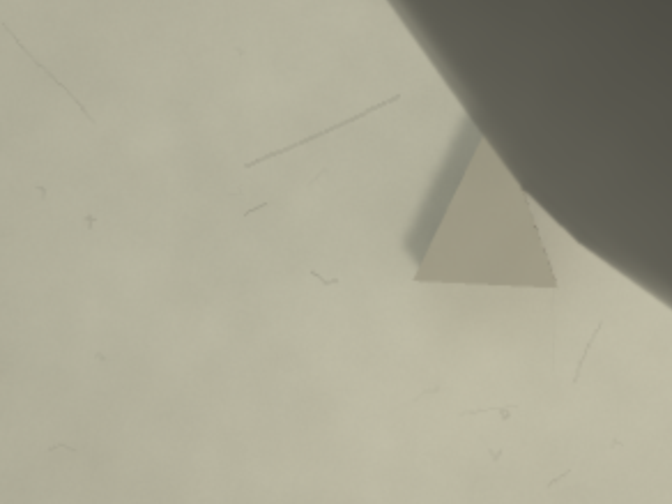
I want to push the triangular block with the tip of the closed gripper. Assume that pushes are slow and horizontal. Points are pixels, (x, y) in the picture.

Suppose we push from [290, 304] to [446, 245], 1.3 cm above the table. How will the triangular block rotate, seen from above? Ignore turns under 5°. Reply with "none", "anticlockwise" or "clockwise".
anticlockwise
